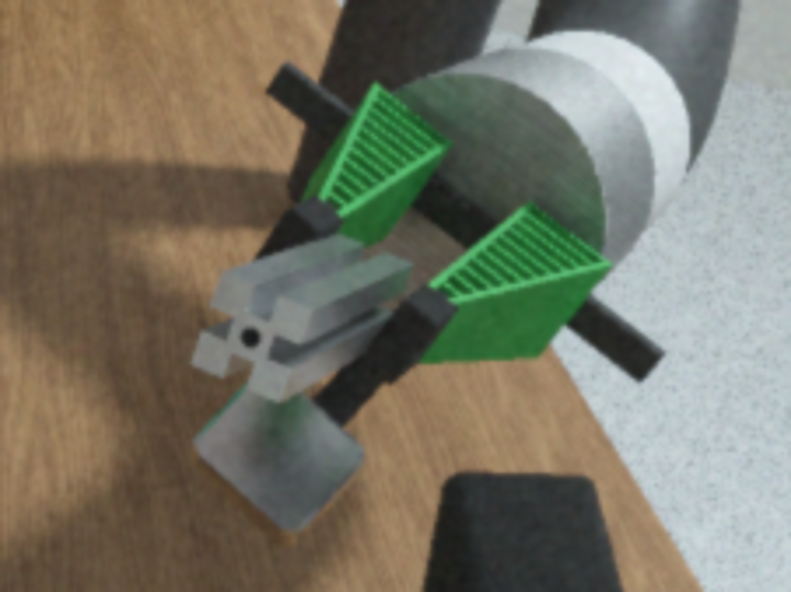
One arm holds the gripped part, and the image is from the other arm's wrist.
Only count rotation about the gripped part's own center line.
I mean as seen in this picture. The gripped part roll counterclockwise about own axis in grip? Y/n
yes
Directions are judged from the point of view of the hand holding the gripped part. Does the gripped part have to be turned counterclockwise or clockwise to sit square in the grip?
counterclockwise
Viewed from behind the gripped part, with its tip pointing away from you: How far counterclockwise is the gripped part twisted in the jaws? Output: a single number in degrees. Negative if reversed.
-16.5
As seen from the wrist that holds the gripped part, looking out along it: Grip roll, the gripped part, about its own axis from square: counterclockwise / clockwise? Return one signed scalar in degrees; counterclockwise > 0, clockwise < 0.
-16.5
